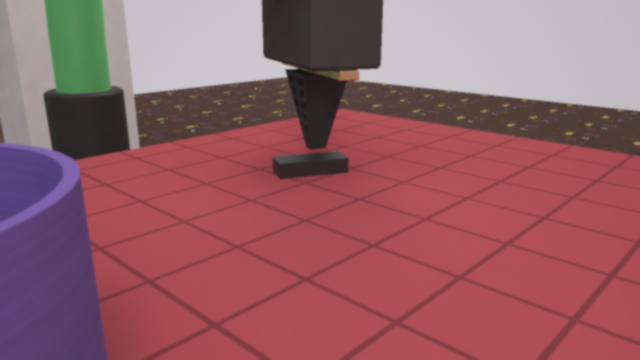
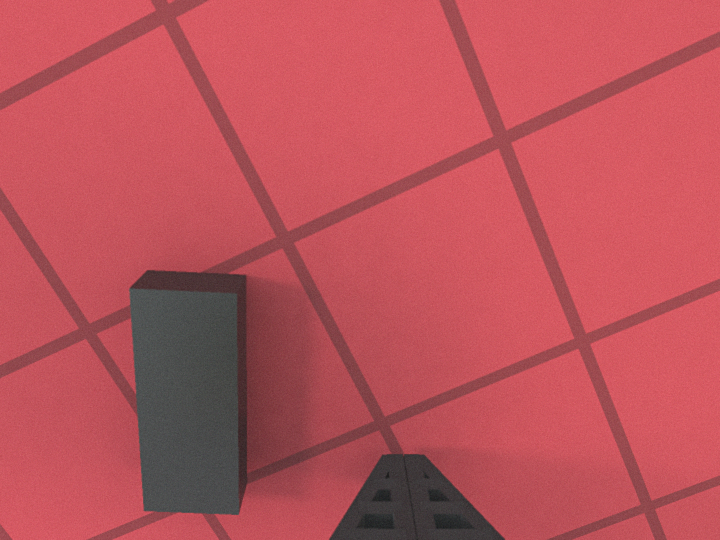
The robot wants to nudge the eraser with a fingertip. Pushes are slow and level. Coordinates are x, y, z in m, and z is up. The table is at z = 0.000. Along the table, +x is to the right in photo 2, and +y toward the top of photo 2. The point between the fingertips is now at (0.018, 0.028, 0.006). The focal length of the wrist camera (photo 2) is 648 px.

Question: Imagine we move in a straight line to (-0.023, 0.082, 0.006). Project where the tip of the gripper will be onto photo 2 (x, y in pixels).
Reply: (193, 242)

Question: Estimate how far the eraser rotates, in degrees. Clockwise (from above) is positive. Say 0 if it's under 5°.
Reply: -22

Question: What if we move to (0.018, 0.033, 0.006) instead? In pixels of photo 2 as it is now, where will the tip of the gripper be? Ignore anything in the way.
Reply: (403, 459)
